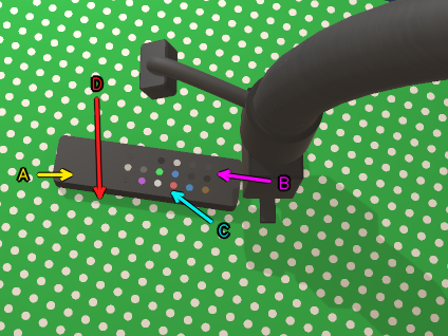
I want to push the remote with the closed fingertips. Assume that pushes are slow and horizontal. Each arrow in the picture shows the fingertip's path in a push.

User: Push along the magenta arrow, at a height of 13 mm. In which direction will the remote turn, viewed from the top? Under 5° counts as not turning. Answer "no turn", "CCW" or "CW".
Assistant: no turn
